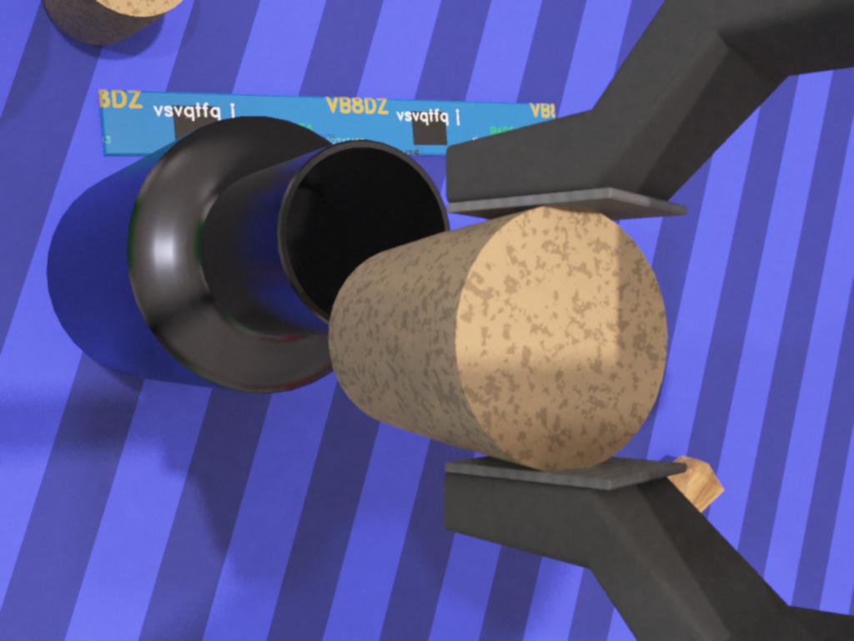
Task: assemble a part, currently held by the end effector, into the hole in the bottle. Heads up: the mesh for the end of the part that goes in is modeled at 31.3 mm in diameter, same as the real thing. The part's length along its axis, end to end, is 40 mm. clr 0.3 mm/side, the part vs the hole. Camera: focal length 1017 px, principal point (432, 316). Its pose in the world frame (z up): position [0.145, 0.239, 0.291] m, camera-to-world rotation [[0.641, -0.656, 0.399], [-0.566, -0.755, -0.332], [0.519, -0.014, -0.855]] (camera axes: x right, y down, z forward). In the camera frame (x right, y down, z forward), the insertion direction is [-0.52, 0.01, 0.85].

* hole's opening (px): (369, 237)
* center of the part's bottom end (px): (409, 336)
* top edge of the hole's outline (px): (361, 147)
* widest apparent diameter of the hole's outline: 181 px
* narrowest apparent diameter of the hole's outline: 158 px
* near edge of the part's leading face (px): (328, 346)
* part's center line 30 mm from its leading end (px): (522, 337)
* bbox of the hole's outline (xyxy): [286, 147, 445, 327]
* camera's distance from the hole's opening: 18.1 cm
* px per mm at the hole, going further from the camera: 5.0
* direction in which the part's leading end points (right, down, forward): [-0.51, 0.01, 0.86]
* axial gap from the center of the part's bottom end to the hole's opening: 21 mm
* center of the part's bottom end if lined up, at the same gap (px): (430, 226)
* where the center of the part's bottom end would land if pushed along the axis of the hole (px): (350, 336)
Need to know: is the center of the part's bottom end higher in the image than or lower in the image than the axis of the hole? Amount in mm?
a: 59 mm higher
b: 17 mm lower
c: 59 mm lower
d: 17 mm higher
b
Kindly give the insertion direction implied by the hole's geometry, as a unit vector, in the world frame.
[0.00, 0.00, -1.00]
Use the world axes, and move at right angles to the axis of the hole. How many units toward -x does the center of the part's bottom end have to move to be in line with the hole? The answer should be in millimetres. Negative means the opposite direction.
-14
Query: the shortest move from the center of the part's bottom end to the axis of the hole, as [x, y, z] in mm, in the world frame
[14.5, 10.6, 0.0]
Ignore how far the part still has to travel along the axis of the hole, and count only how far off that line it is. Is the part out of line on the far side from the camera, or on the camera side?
On the camera side, 6 mm.
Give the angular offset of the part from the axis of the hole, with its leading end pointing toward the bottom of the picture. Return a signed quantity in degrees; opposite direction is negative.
0.0
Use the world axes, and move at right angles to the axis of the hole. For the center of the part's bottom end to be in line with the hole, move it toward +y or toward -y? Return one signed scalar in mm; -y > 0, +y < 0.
-11
